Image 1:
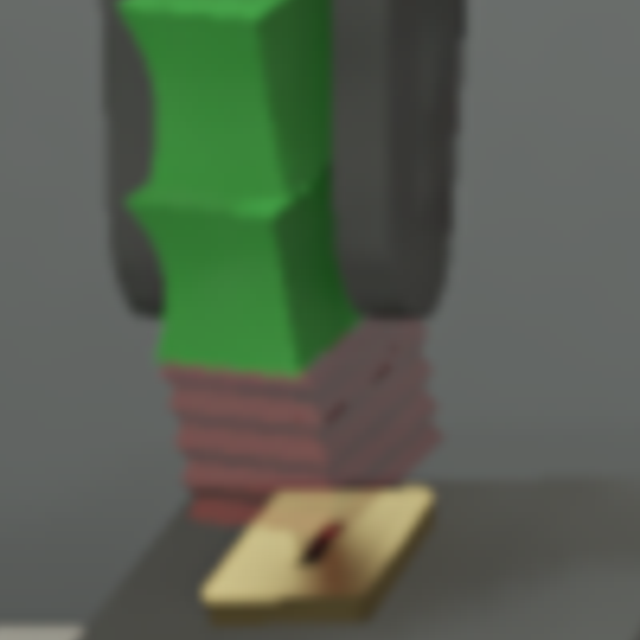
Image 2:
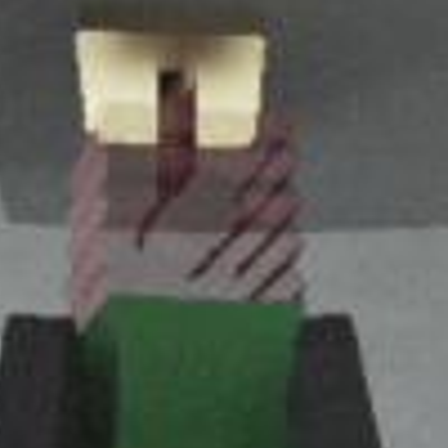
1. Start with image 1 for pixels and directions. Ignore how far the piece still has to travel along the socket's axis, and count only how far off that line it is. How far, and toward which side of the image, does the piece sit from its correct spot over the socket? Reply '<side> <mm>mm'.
right 0.8mm
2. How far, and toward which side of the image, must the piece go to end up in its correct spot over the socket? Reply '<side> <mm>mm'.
left 0.8mm
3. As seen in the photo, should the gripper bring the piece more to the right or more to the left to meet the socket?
It should bring it more to the left.
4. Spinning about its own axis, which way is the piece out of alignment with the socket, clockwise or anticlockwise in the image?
It's out clockwise.
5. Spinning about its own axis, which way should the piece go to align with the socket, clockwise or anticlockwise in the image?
It should go anticlockwise.
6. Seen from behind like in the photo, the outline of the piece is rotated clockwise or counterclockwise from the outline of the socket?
clockwise
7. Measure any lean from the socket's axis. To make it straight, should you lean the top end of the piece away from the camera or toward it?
away
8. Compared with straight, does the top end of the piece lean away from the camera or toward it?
toward
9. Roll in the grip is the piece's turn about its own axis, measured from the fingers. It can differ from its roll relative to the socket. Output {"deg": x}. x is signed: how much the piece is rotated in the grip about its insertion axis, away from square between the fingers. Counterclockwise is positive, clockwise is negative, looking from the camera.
{"deg": -12}
